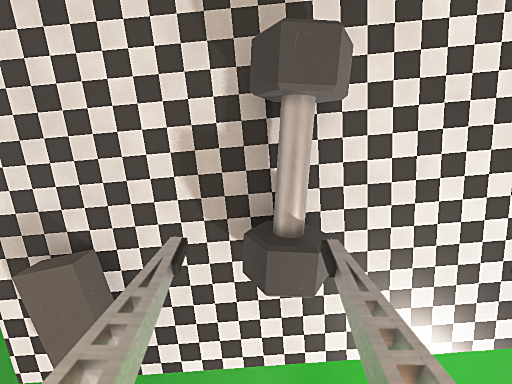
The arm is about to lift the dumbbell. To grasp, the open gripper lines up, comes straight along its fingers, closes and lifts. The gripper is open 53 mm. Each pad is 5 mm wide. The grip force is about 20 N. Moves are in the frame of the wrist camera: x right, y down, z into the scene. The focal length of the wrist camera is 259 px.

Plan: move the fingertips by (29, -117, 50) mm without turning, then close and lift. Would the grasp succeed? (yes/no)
no

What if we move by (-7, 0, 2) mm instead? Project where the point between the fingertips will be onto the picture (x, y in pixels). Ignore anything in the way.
(238, 242)

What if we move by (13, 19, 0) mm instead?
(287, 290)

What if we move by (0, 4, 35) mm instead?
(254, 237)

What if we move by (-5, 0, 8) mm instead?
(244, 240)

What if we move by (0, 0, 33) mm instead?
(254, 230)

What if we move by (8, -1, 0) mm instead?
(273, 240)

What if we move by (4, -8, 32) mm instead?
(261, 215)

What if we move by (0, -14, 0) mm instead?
(254, 208)
